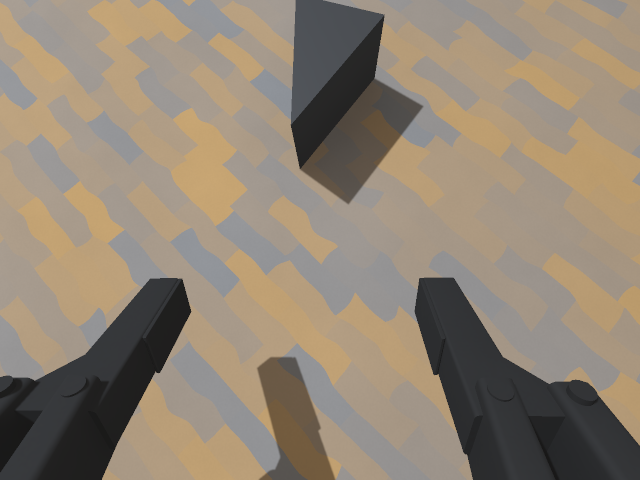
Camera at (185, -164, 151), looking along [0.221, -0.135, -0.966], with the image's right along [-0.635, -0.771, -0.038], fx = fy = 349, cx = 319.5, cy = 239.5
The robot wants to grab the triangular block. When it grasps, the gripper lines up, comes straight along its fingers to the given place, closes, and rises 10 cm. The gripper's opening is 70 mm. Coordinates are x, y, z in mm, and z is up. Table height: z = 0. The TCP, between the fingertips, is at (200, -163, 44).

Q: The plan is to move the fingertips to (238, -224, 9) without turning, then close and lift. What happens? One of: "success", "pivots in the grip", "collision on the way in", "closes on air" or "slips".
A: success
